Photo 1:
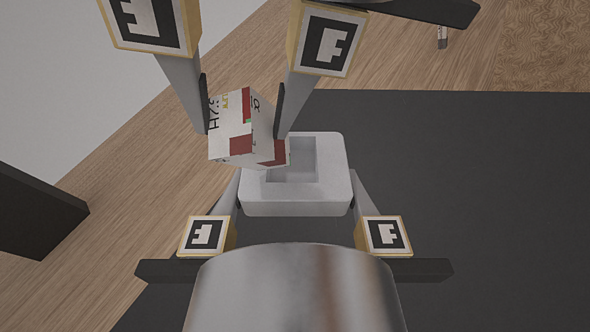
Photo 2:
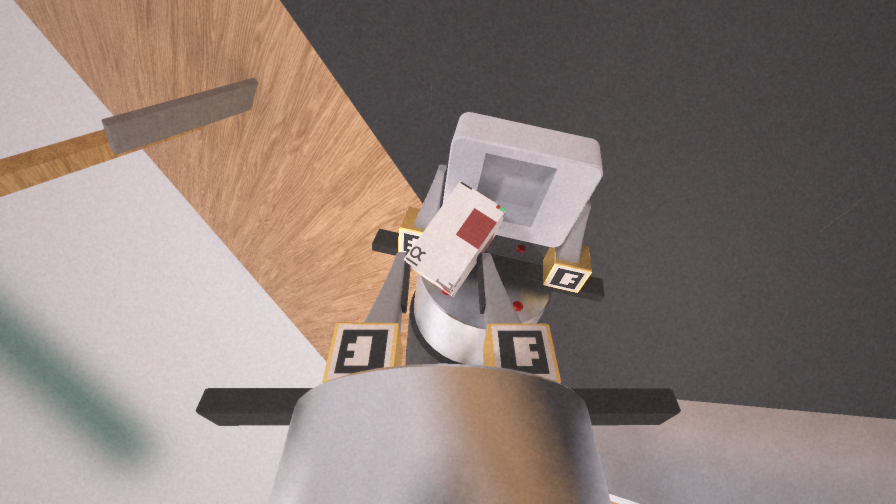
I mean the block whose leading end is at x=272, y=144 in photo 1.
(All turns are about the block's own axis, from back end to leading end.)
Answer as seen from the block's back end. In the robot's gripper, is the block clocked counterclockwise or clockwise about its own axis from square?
counterclockwise
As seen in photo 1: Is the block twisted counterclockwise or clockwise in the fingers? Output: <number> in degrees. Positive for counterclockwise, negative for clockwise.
5
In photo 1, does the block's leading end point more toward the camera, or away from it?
away
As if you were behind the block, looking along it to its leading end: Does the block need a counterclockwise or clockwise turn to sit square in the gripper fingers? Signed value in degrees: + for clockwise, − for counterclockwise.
5
